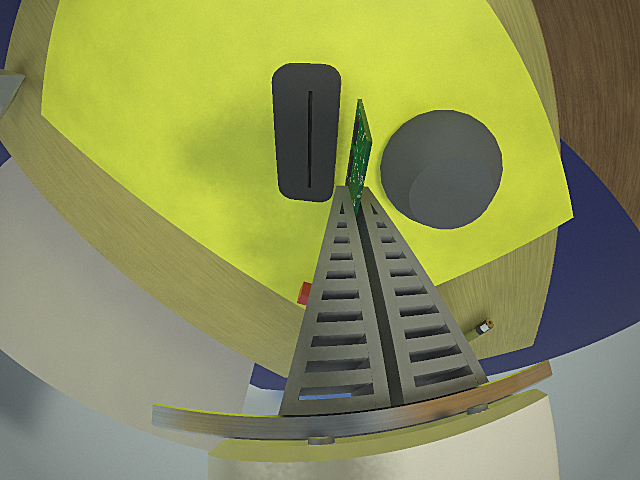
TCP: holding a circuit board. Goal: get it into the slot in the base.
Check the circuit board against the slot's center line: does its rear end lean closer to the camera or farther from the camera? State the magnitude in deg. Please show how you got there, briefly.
If it were straight, the circuit board would be seen about 32° from end-on
It's seen about 33° from end-on
Its rear end leans 33 - 32 = 1° farther from the camera, so its leading end points closer to the camera
So: Farther, 1°
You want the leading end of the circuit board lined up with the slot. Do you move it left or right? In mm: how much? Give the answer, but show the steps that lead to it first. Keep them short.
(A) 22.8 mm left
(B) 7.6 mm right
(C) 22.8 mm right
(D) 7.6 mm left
Leading end at (349, 169), slot at (309, 143)
Gap along the axis ≈ 43.3 mm
Pushed straight in, it lands at (353, 130)
Its miss has a component of 38.7 px right
Scale that way ≈ 1.7 px/mm
Offset = 38.7 / 1.7 = 22.8 mm
So: A
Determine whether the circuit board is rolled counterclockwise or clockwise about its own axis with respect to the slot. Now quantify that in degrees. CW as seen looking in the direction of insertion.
Clockwise, 2°
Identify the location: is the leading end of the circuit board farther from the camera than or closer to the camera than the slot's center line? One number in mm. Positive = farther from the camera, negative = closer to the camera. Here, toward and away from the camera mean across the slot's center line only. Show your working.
Leading end at (349, 169), slot at (309, 143)
Gap along the axis ≈ 43.3 mm
Pushed straight in, it lands at (353, 130)
Its miss has a component of 23.5 px closer to the camera
Scale that way ≈ 1.5 px/mm
Offset = 23.5 / 1.5 = 15.7 mm
So: -15.7
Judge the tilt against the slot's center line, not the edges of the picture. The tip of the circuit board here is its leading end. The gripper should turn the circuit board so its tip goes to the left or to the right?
So the tip goes to the right.
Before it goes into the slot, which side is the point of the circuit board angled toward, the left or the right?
It's angled toward the left.
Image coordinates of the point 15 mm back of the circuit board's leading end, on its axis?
(350, 189)
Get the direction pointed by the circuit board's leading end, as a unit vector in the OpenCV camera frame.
[0.06, -0.72, 0.69]
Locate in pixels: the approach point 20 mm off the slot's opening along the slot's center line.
(303, 159)
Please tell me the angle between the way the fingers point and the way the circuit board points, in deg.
8°
